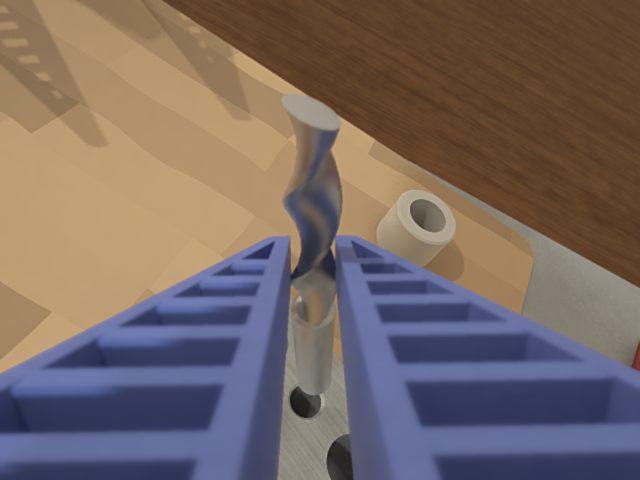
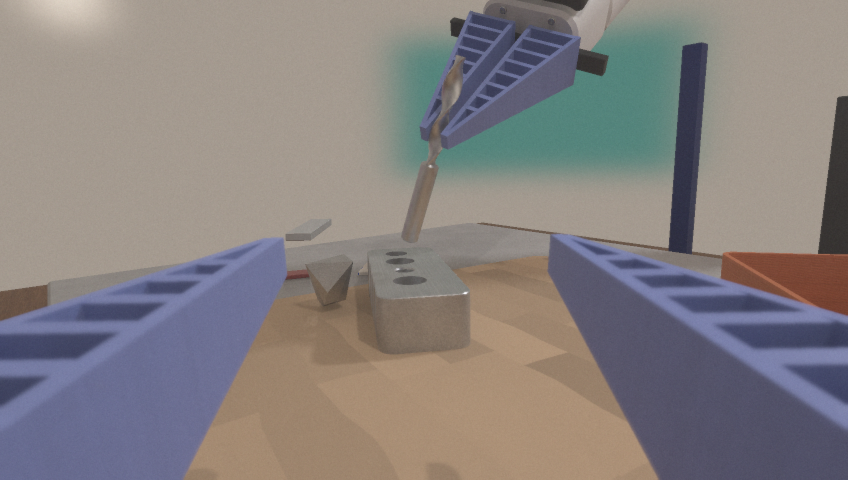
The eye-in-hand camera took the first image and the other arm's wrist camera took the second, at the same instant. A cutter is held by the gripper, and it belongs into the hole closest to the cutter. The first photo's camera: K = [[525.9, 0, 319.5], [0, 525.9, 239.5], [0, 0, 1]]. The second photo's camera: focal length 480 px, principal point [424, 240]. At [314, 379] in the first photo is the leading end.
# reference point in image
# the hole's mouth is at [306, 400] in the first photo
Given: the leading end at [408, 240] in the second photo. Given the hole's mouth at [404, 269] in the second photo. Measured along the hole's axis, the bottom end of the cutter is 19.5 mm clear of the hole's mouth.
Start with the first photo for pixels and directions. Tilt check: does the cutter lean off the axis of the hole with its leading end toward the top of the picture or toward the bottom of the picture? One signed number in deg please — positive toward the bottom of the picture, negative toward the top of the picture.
0
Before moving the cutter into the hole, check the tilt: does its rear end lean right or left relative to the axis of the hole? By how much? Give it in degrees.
Left, 20°
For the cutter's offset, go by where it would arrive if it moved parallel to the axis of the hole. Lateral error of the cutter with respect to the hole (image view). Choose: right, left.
Left
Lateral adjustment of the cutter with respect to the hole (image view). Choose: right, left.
Right
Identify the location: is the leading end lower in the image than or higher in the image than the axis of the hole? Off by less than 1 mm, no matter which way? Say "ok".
ok
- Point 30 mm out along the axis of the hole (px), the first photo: [338, 370]
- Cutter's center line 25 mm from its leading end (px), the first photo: [313, 347]
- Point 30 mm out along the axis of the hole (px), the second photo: [403, 222]
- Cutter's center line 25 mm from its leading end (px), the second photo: [419, 202]
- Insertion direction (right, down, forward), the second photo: [0.02, 0.98, 0.18]
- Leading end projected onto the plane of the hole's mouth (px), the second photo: [409, 270]
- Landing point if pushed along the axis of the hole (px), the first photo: [295, 398]
